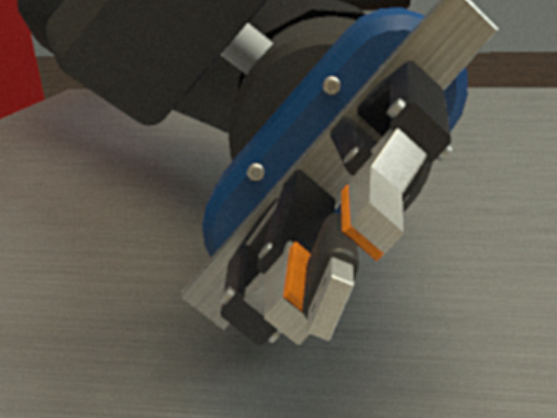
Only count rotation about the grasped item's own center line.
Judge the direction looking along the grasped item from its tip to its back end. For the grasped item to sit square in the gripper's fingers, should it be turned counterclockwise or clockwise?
clockwise
